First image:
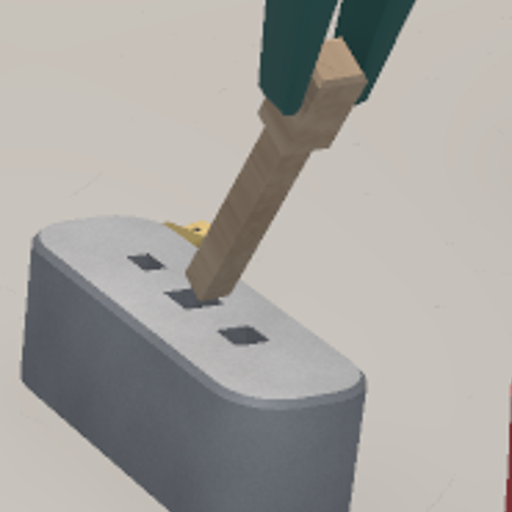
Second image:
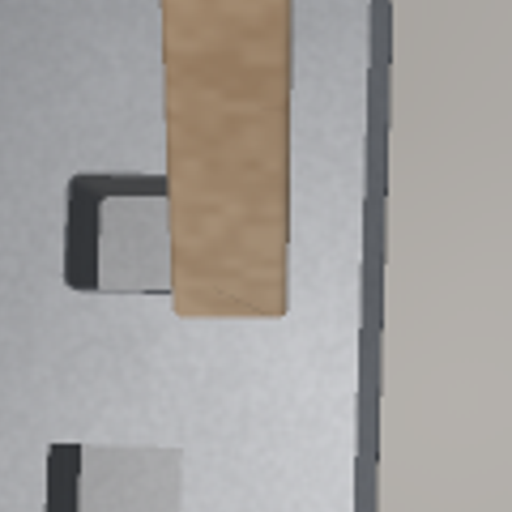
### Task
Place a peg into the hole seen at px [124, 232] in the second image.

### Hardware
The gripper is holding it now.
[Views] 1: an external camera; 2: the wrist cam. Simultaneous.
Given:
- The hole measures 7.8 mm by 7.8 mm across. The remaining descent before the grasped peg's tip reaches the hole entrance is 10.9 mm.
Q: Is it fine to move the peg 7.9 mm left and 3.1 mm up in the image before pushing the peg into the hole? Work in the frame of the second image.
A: Not yet. Tilt the peg's back end 30 deg down in the image, pivoting on its tip. Then make that move, and guide it straight in.
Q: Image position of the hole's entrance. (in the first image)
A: (243, 335)
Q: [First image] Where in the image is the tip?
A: (206, 284)
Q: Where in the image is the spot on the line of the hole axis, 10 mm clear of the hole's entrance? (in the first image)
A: (248, 289)
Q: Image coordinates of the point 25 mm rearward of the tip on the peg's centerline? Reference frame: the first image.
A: (250, 206)
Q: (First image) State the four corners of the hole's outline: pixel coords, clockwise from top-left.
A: (216, 330), (249, 325), (270, 340), (236, 346)
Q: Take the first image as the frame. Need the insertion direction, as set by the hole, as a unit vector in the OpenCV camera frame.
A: [-0.07, 0.89, 0.44]
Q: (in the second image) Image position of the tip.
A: (231, 272)
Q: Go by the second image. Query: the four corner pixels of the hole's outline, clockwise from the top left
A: (70, 174), (183, 178), (178, 291), (65, 287)
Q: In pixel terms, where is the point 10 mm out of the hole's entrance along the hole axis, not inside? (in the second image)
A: (112, 225)
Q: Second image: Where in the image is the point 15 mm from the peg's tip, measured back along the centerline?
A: (229, 143)
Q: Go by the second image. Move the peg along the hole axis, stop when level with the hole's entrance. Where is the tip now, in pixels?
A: (238, 278)
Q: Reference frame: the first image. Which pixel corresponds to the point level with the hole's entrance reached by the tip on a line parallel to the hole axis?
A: (201, 335)
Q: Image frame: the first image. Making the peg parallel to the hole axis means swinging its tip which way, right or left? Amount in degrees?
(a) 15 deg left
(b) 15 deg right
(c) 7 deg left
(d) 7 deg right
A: b
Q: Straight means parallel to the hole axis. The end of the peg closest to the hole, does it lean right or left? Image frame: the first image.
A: It leans left.
